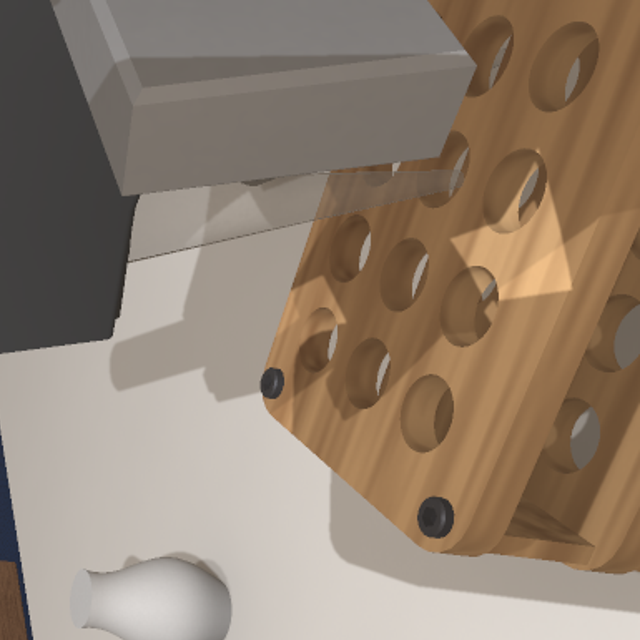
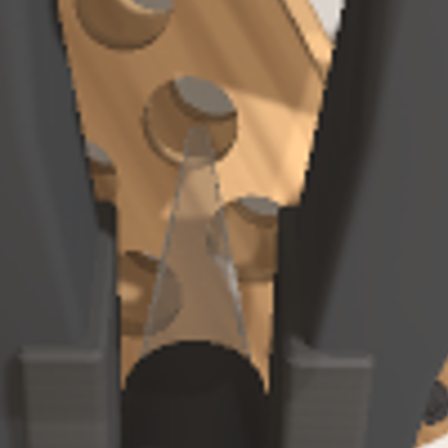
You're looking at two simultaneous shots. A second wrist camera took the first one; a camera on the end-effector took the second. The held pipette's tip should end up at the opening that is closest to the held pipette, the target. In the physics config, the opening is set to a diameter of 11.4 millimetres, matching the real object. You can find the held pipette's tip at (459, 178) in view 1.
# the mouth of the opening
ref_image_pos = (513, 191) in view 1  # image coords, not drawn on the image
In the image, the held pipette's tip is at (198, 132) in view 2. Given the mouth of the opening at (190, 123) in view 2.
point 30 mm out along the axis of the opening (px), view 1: (314, 148)
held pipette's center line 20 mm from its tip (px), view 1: (309, 197)
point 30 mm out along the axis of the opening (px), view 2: (156, 190)
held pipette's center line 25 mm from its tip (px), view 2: (196, 260)
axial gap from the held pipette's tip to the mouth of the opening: 10.3 mm
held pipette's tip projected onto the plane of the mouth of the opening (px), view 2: (208, 112)
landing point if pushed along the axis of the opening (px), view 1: (526, 193)
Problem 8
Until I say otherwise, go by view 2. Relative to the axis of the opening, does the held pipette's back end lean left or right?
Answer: right
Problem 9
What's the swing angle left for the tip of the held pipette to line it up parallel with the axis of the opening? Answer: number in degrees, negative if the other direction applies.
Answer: -6
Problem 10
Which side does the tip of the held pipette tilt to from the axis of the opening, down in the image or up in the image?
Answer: up
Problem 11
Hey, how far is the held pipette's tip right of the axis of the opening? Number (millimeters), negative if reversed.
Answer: +2.1
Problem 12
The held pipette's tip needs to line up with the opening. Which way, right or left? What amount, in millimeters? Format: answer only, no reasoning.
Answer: 2.1 mm left
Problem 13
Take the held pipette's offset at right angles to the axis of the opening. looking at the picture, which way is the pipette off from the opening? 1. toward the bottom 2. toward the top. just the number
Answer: 2
